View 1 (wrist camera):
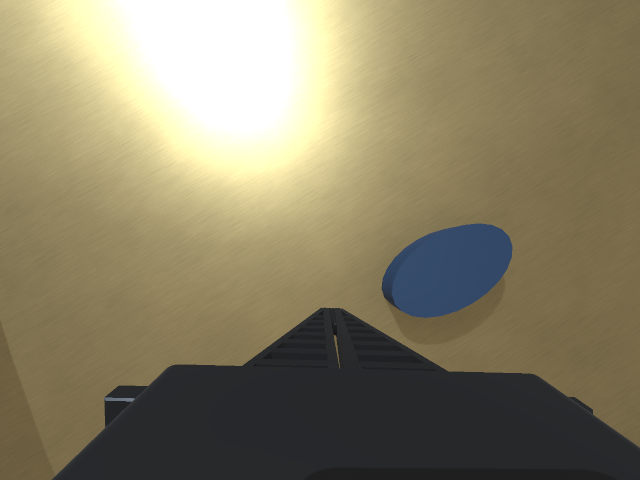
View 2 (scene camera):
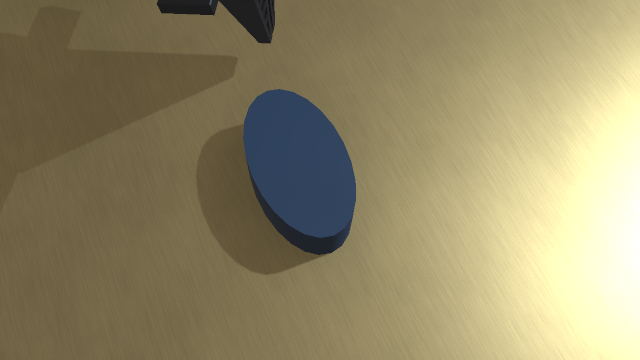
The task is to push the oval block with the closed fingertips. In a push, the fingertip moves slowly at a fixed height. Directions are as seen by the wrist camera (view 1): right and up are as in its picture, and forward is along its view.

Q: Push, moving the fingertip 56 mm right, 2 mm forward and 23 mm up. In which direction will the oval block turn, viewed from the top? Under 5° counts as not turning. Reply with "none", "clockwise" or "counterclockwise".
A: none
